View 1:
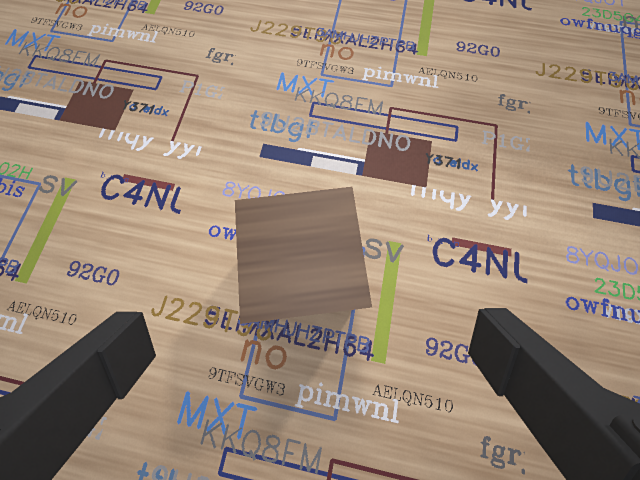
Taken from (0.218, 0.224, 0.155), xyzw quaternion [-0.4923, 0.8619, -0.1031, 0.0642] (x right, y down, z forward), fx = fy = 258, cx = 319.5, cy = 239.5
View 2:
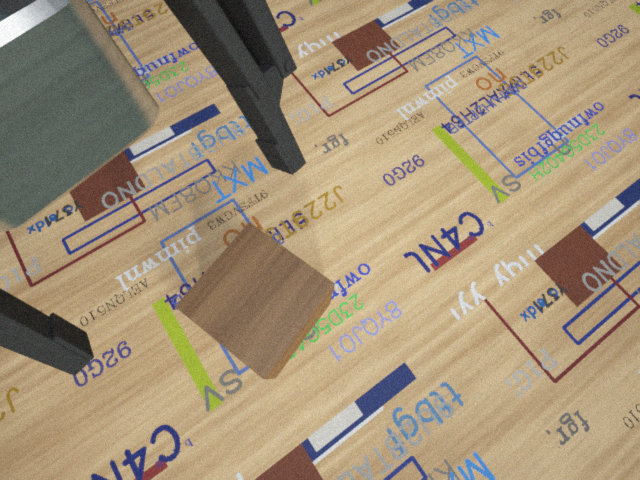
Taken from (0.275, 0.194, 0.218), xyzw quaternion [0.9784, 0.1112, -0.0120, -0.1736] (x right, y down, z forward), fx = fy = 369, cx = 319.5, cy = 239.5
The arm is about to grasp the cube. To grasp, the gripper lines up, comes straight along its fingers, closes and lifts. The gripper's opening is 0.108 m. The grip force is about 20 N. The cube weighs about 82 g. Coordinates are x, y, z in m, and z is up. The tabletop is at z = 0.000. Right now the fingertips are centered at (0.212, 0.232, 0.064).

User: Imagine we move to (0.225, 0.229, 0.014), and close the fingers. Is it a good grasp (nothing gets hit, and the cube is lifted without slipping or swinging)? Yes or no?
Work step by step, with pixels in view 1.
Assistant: Open fingertips: (206, 299) and (408, 297)
Their height above the table: 0.014 m
Way in: clear.
The fingers overlap it by 0.030 m from their tips.
Width at the pads: 0.052 m
Once gripped, the pads press on it head-on.
Weight: about 82 g
Center of mass: (304, 261)
The pads can hold that.
Answer: Yes
